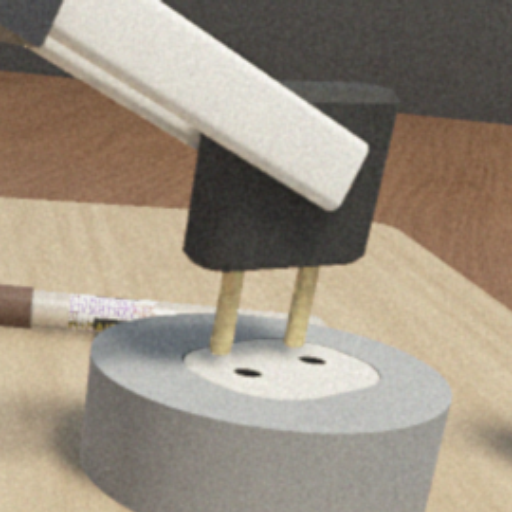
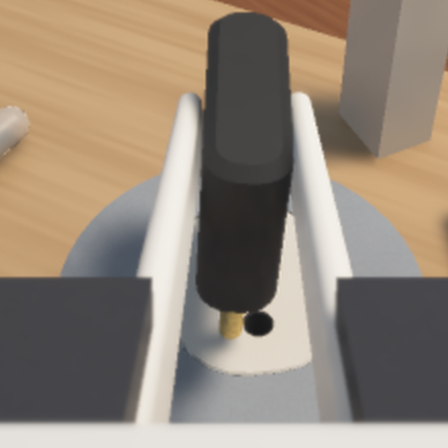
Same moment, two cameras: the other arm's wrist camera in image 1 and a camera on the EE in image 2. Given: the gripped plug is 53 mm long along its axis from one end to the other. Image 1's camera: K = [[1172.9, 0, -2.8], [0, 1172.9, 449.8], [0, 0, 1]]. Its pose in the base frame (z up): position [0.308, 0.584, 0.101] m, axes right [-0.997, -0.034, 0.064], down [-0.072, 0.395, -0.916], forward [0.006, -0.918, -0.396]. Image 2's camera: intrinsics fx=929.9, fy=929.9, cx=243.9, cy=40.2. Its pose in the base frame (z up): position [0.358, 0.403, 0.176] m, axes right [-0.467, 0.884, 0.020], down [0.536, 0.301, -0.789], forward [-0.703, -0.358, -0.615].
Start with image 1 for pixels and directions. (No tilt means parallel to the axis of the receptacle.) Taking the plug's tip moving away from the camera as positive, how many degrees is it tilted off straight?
2°
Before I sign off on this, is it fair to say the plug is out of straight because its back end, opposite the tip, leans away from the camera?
No
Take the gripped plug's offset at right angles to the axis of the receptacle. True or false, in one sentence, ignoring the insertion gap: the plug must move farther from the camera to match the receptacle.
False, it must not move farther from the camera.
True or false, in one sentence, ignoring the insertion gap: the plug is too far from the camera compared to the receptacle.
True, it is too far from the camera.
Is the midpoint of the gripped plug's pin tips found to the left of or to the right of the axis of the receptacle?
left
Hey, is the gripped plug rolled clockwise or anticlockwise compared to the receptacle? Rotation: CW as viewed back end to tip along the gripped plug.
clockwise
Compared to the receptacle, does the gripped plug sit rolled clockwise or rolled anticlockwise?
clockwise
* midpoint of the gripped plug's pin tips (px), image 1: (256, 349)
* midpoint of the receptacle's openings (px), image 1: (280, 366)
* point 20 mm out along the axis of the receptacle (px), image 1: (296, 272)
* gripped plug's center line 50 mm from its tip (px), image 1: (304, 101)
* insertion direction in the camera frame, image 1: [-0.06, 0.92, 0.40]
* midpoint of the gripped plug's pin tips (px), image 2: (231, 288)
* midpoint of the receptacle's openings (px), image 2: (251, 282)
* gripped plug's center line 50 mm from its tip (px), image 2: (247, 94)
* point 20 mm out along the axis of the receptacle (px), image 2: (253, 215)
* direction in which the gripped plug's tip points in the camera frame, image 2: [-0.06, 0.79, 0.61]
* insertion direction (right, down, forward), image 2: [-0.02, 0.79, 0.61]
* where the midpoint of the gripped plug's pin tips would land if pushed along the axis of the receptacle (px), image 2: (230, 297)
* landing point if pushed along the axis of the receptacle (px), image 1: (254, 361)
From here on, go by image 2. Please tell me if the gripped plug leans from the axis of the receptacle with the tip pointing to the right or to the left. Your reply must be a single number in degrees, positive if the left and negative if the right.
2
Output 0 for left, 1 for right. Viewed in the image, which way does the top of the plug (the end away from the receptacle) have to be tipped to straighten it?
0
